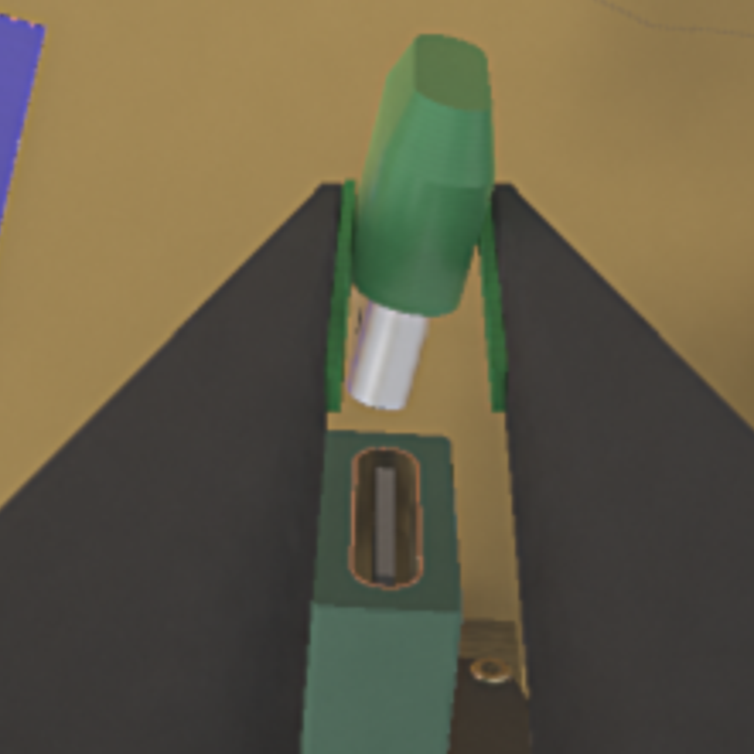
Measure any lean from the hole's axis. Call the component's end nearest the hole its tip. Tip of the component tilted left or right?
Left

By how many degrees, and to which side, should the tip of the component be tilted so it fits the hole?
10° to the right

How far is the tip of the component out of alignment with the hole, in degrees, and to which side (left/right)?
10 degrees, left

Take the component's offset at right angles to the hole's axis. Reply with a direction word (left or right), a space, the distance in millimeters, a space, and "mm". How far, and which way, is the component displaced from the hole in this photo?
left 2 mm

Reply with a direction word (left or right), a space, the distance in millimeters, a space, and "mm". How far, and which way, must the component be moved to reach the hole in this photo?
right 2 mm

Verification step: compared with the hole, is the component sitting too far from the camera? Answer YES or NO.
NO

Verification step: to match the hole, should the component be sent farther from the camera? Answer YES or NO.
YES

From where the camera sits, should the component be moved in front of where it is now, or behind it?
behind
